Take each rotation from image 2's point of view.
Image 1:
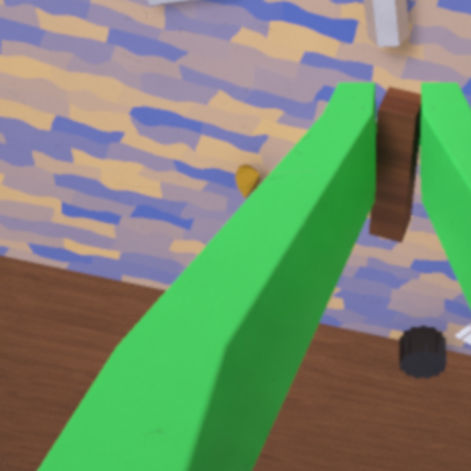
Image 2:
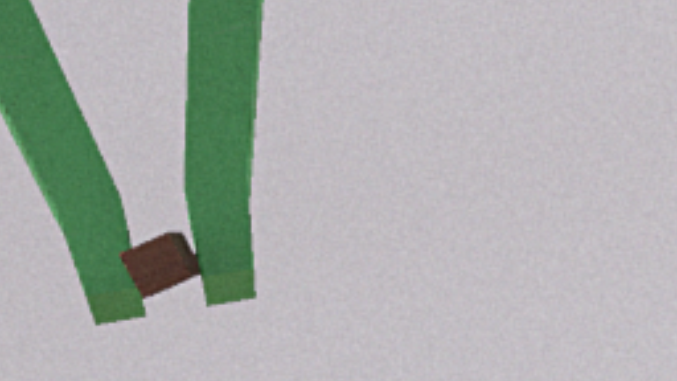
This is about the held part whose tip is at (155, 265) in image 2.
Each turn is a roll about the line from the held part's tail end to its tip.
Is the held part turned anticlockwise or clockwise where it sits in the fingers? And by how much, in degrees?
16° anticlockwise
